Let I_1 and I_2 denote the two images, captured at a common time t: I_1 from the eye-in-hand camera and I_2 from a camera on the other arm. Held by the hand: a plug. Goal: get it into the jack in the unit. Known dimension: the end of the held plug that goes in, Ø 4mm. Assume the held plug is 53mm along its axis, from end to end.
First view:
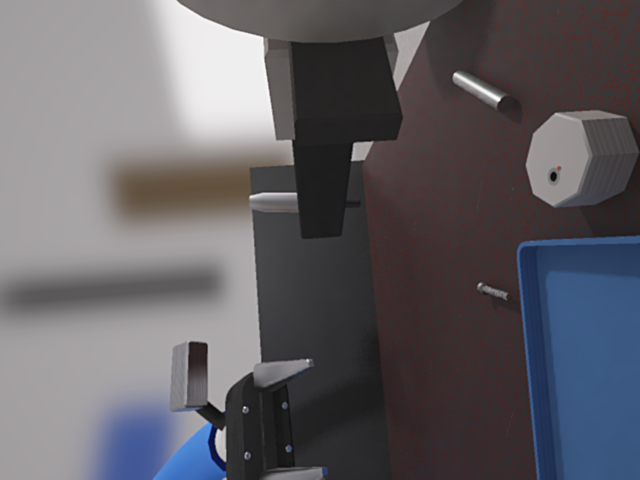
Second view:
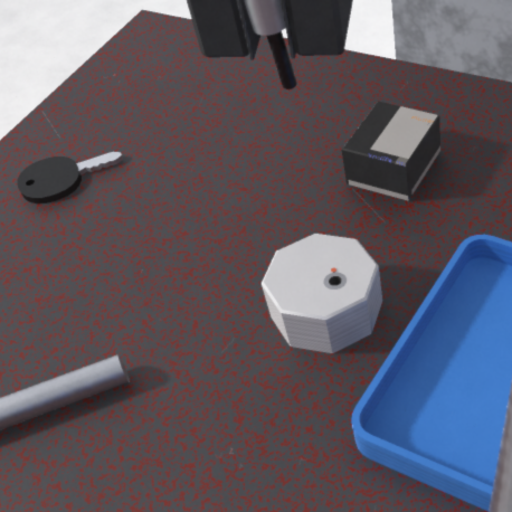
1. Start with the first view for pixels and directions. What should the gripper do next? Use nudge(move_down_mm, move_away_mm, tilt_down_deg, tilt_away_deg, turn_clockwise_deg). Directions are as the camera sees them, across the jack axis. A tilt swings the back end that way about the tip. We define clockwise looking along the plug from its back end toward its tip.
nudge(-6.1, -8.9, 5, -3, 0)

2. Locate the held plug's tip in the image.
(360, 203)

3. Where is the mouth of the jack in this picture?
(553, 176)

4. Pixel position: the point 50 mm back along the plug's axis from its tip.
(256, 202)

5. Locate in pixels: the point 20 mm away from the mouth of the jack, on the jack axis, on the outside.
(511, 179)

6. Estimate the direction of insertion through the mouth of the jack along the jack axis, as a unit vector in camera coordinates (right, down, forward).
[1.00, -0.08, 0.04]

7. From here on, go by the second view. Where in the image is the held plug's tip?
(290, 86)

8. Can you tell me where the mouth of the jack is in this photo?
(335, 280)

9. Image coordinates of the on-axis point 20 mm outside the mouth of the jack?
(327, 242)

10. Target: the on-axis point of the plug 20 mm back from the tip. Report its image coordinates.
(269, 17)

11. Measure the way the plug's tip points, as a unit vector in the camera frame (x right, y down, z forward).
[0.15, 0.61, 0.78]

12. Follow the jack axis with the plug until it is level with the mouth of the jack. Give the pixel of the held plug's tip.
(332, 303)

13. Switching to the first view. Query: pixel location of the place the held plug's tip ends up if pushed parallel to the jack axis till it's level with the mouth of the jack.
(540, 190)

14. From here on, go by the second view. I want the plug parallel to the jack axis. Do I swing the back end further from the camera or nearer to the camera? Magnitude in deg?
nearer, 1.3°

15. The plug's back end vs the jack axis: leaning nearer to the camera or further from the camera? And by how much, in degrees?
further, 1.3°
